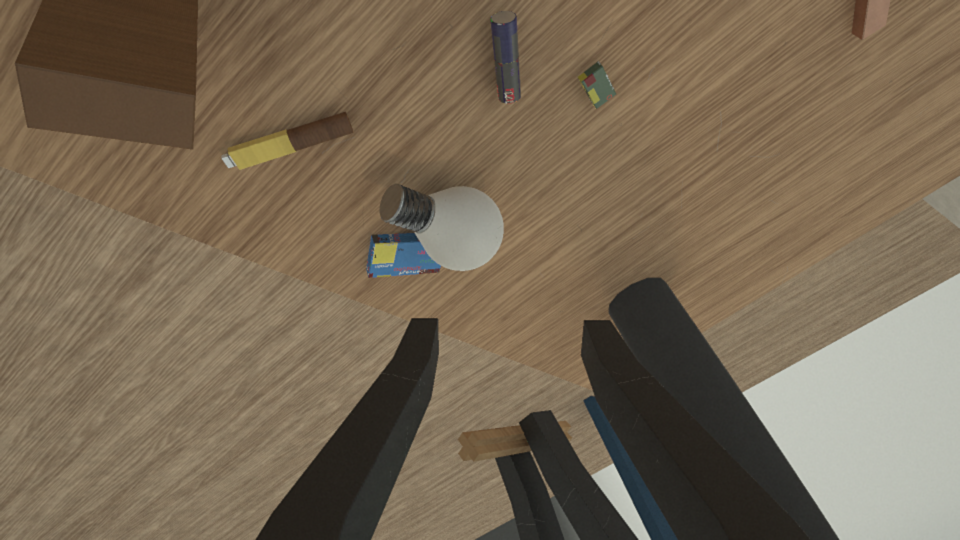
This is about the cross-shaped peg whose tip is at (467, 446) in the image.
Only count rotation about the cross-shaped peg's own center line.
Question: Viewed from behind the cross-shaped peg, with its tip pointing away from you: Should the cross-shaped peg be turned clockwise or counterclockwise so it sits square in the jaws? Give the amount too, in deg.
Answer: 17° counterclockwise
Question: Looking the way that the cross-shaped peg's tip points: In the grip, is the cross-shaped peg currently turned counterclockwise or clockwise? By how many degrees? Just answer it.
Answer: 17° clockwise
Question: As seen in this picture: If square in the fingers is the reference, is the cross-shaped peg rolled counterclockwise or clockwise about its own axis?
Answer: Counterclockwise
